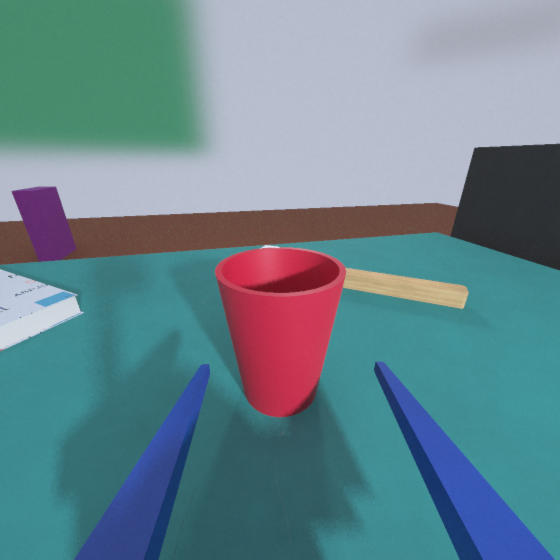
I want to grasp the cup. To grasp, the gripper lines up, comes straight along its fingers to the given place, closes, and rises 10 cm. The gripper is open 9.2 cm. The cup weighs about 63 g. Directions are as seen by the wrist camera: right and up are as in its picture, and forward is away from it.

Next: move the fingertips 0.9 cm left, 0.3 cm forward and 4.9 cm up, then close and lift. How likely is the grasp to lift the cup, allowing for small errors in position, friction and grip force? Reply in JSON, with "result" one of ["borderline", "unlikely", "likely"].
{"result": "likely"}
